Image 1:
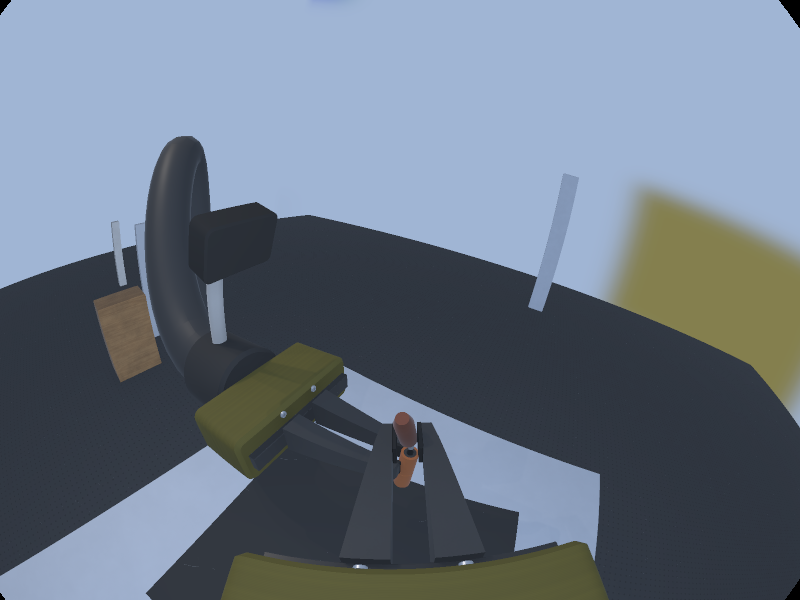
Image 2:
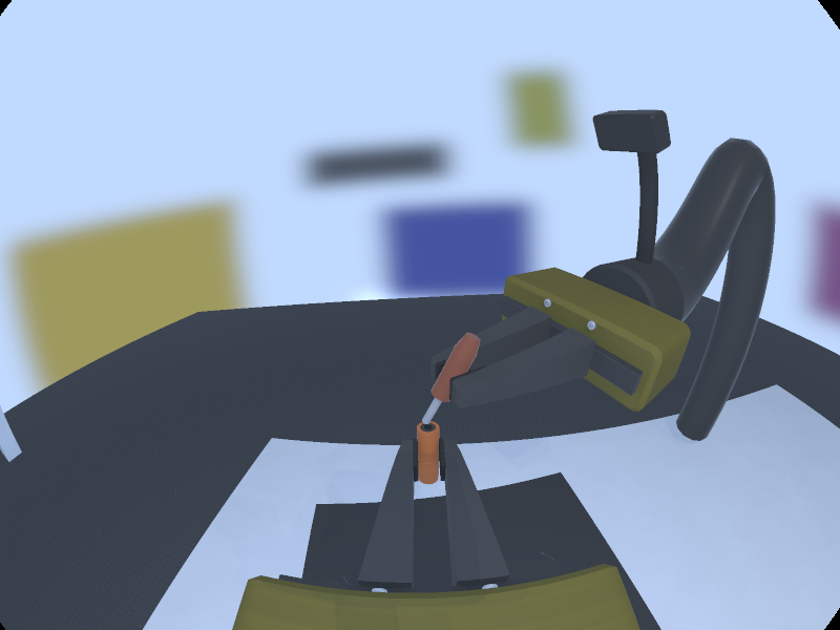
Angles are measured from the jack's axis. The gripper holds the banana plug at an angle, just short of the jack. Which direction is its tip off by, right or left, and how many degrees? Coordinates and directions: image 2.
Left, 25 degrees

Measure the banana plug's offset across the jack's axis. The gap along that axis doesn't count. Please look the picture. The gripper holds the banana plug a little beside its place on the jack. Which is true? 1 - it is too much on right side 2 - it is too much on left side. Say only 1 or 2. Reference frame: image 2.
2

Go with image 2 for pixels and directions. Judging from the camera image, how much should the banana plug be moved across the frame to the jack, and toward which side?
1.5 mm toward the right

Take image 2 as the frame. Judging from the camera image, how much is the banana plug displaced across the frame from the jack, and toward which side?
1.5 mm toward the left

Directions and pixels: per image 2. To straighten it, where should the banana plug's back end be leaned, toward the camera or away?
It should be leaned away from the camera.

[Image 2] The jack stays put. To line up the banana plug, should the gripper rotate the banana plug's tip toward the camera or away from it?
Rotate the tip 4° toward the camera.
